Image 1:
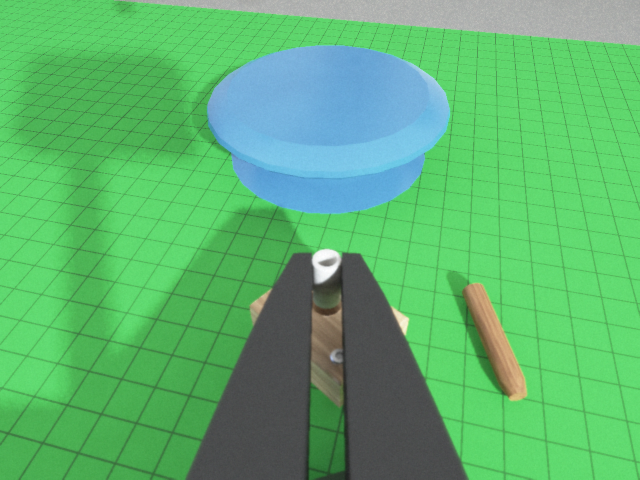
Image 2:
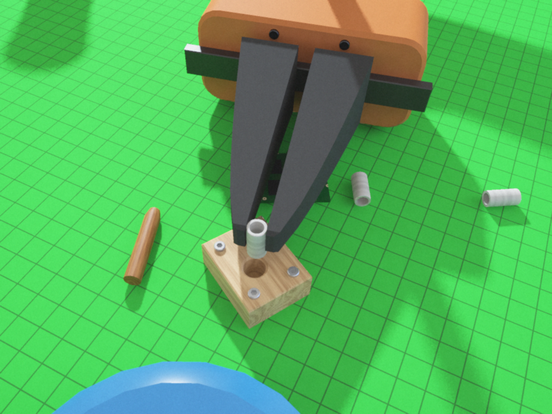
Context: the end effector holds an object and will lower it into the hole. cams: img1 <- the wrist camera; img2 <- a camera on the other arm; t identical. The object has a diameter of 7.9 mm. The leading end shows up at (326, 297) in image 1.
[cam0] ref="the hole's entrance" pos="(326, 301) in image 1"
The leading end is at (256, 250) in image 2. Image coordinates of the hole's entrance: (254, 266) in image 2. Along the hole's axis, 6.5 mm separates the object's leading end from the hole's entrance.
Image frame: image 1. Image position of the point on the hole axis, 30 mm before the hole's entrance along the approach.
(326, 230)

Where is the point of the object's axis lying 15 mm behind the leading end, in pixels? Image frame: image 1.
(326, 260)

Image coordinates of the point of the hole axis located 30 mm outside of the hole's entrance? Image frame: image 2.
(255, 219)

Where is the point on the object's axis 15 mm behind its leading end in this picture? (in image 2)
(256, 228)

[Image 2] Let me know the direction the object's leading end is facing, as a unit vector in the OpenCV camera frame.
[-0.02, 0.60, 0.80]

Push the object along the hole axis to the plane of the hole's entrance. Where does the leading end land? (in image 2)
(256, 259)

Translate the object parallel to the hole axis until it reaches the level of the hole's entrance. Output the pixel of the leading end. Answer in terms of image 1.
(326, 311)

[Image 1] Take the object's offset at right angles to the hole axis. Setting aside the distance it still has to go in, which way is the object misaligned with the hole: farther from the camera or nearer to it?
Nearer

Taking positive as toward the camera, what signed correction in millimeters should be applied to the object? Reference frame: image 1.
-3.6 mm

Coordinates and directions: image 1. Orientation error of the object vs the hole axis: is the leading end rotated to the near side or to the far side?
Near side

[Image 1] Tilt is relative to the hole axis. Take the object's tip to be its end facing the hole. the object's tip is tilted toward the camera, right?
yes
